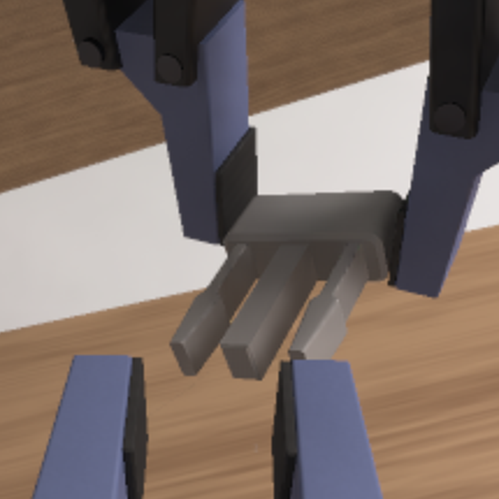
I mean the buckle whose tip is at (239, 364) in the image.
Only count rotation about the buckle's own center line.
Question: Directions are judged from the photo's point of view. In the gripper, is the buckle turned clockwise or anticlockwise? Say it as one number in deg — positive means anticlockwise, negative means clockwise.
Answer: +16
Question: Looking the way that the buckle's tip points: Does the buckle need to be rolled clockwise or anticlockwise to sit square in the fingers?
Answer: anticlockwise
